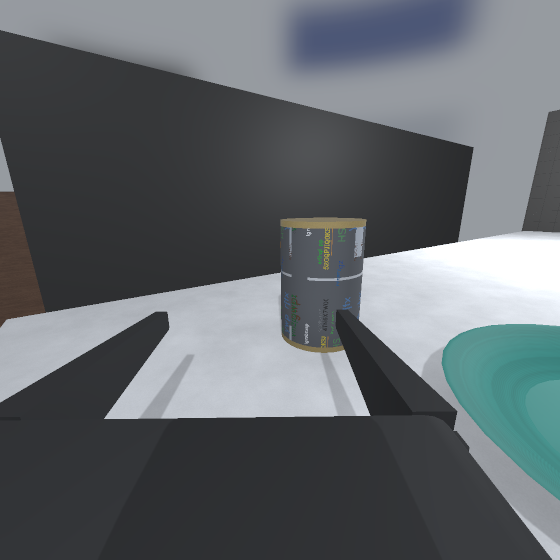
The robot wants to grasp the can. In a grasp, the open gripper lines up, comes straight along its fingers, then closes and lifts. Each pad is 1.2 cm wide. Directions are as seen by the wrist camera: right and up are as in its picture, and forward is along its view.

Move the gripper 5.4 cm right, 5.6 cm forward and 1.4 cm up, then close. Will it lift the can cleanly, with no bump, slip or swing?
No.
